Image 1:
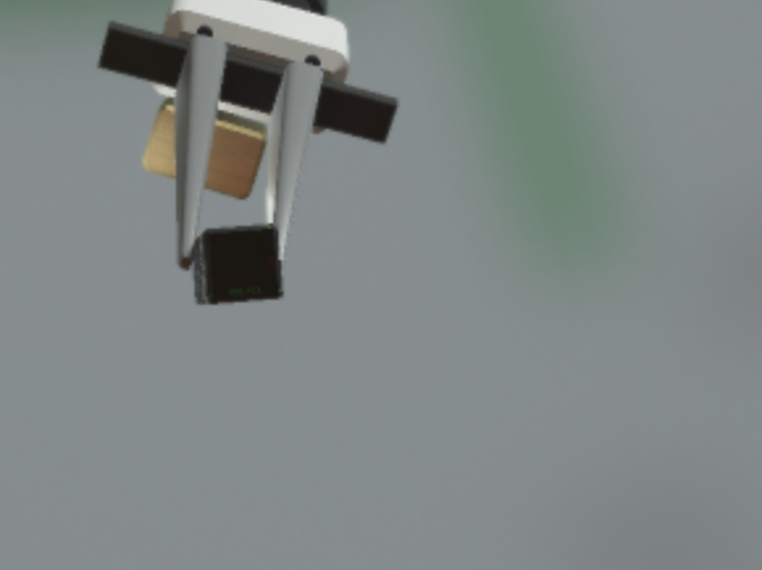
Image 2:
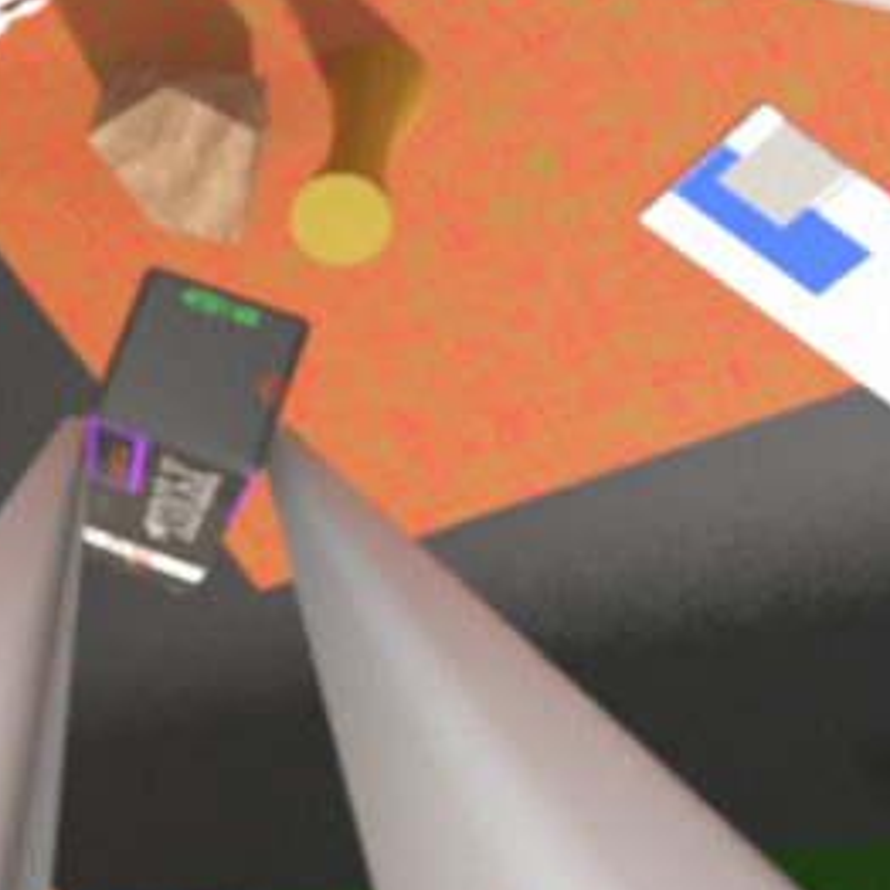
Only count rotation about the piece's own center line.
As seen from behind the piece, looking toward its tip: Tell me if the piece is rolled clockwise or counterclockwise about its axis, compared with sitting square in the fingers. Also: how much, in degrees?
clockwise, 19.1°

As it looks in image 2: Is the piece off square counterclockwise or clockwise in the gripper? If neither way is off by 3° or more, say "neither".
clockwise

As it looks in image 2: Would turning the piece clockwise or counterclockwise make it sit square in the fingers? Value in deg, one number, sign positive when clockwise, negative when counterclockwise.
-19.1

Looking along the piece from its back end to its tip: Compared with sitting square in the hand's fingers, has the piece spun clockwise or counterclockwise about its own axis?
clockwise
